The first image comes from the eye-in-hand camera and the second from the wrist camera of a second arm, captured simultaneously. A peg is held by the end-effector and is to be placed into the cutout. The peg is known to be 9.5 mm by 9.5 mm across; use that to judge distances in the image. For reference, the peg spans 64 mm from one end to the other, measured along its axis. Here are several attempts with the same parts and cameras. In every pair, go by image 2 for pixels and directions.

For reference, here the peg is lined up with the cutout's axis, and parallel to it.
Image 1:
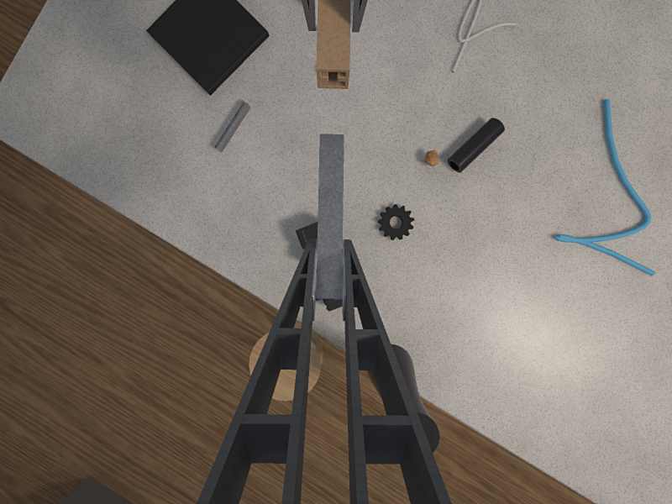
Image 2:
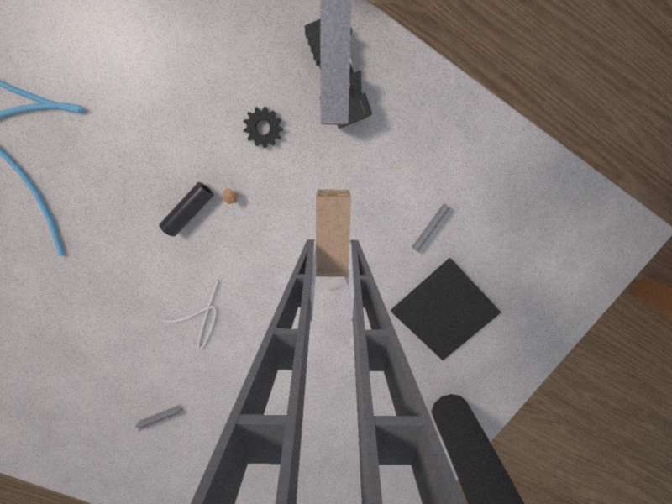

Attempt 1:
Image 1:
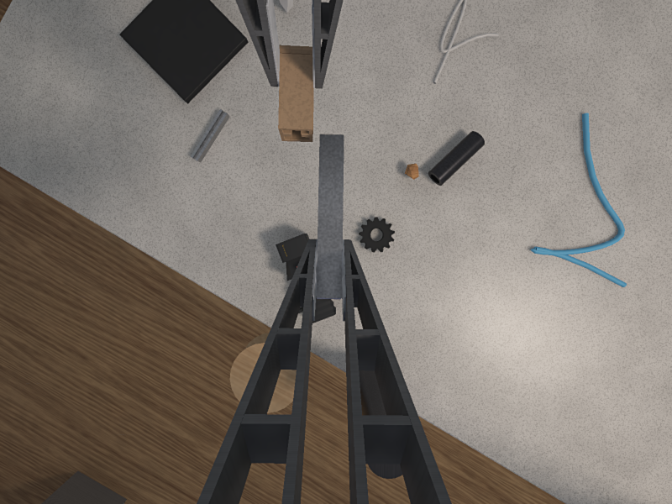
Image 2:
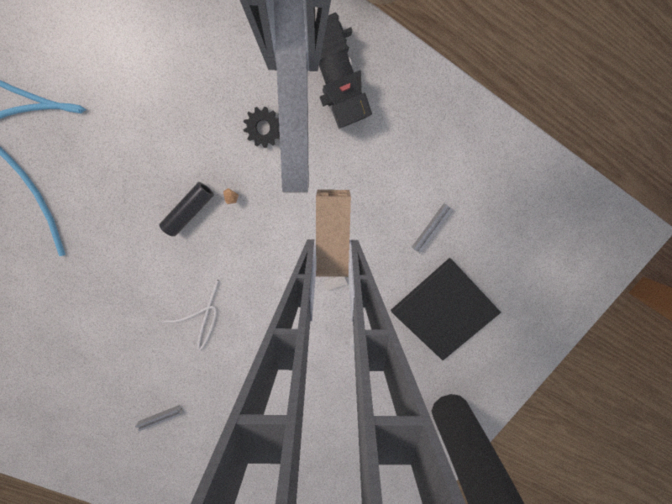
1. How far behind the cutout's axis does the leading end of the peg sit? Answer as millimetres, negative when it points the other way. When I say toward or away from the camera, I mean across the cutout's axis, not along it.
-0.3
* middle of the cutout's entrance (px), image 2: [333, 193]

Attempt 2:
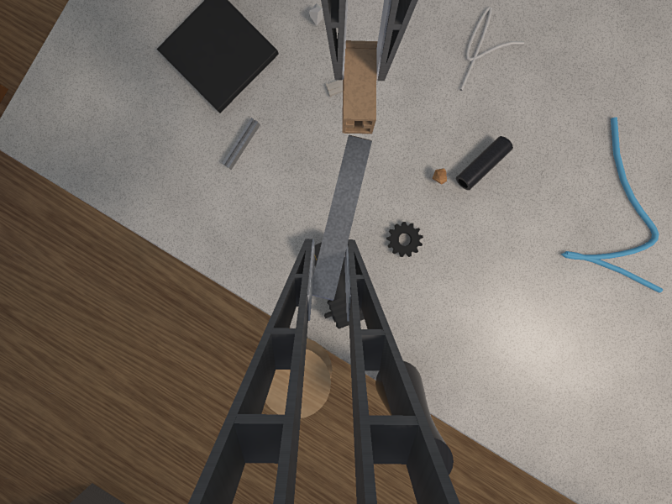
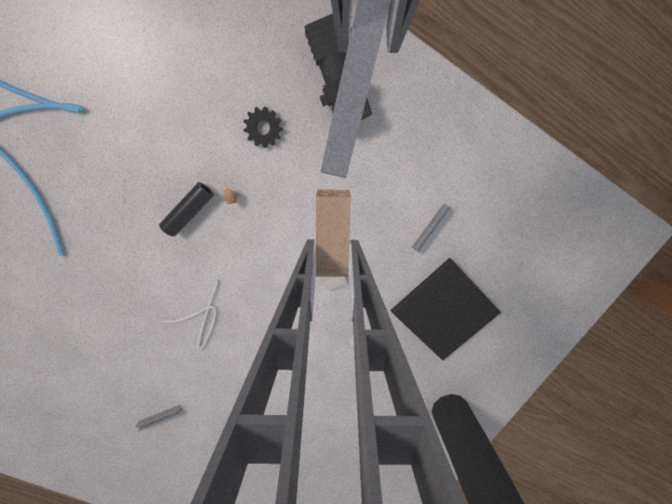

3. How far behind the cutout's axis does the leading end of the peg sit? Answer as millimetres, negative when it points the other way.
-3.6
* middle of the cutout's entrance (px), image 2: [333, 193]

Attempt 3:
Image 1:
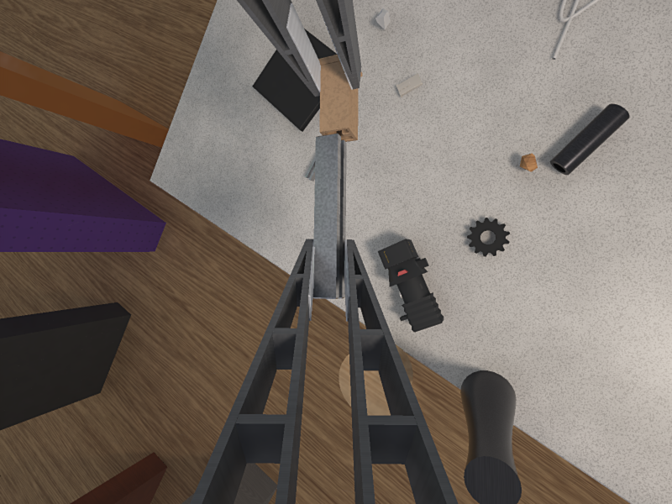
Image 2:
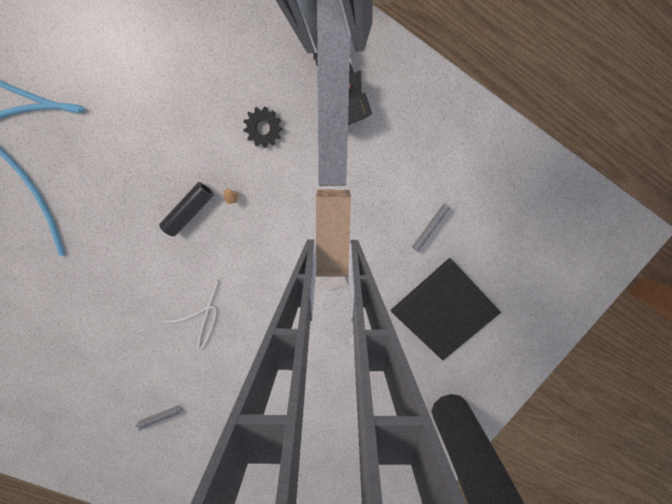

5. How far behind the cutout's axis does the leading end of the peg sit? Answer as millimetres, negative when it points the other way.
-10.4
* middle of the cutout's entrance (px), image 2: [333, 193]

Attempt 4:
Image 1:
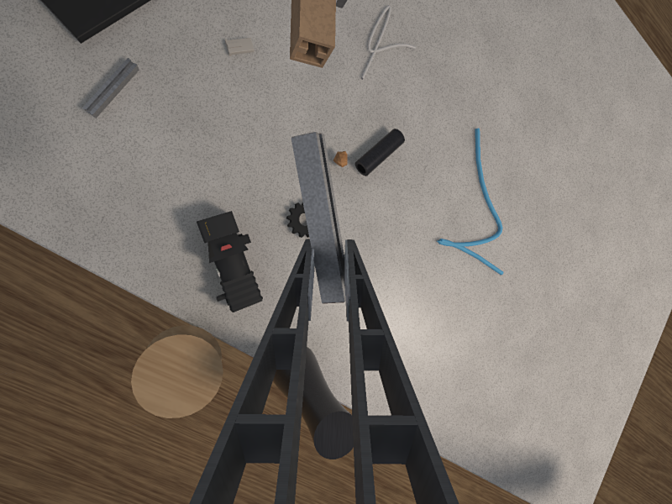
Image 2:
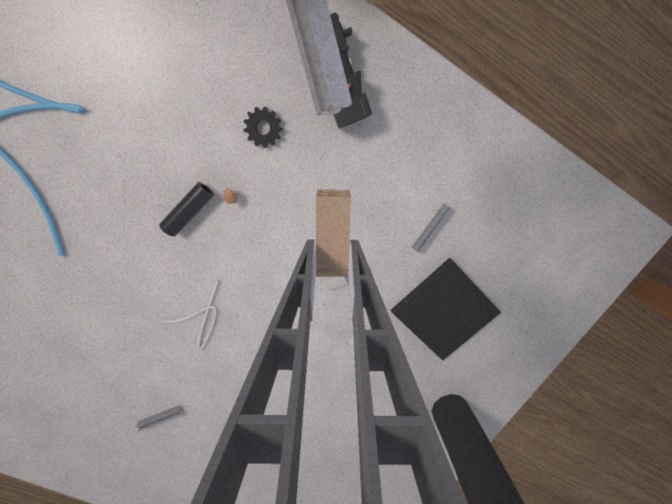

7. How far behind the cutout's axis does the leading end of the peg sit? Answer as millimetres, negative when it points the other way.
2.6
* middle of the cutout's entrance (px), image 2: [333, 193]
